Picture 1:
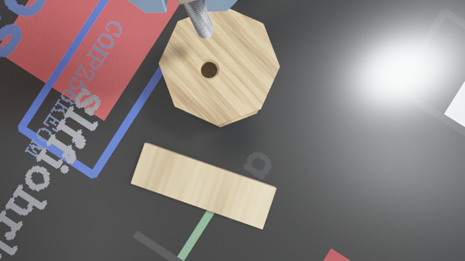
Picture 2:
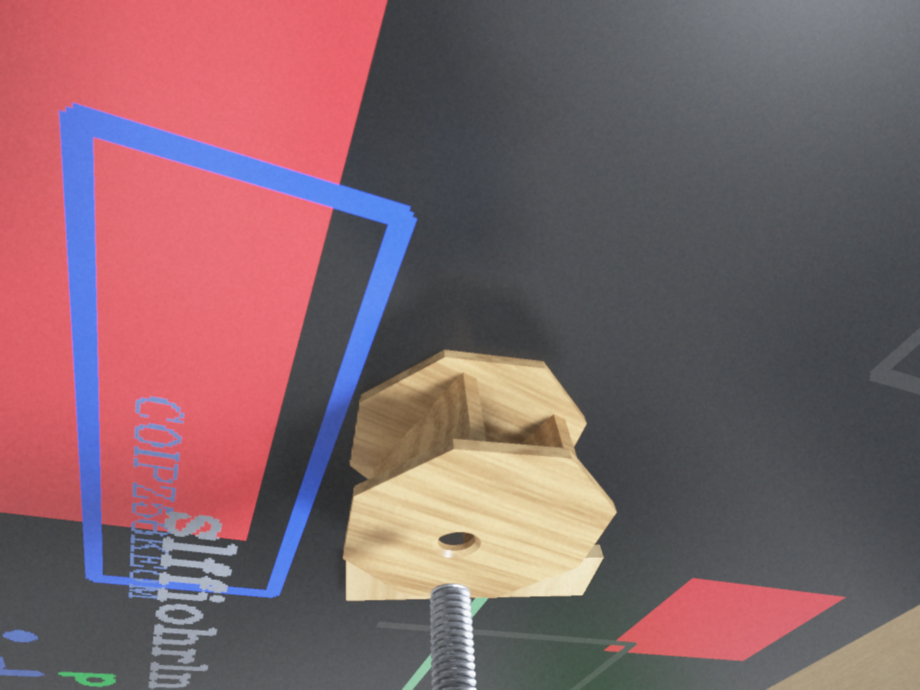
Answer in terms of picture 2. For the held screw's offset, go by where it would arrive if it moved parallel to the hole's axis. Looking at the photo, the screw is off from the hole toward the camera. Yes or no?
Yes
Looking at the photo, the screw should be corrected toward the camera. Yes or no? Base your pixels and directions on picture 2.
No
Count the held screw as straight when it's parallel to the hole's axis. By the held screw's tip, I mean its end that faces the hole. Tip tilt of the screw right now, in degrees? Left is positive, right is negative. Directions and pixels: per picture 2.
-2°
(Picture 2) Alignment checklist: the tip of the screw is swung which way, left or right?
right
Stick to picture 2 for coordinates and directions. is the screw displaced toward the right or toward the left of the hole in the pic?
toward the left
